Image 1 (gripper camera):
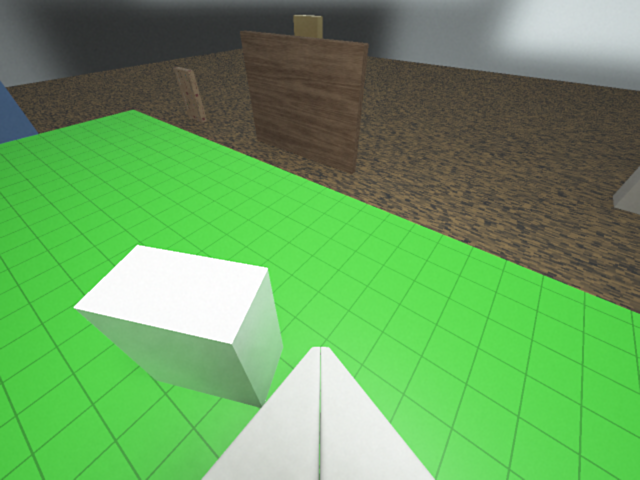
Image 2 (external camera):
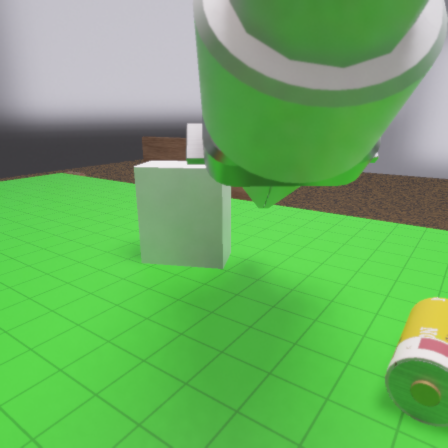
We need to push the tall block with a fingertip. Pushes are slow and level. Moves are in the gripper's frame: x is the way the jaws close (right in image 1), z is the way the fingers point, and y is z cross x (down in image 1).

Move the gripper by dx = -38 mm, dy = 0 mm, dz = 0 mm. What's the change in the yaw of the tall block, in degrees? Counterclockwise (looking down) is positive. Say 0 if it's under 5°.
-17
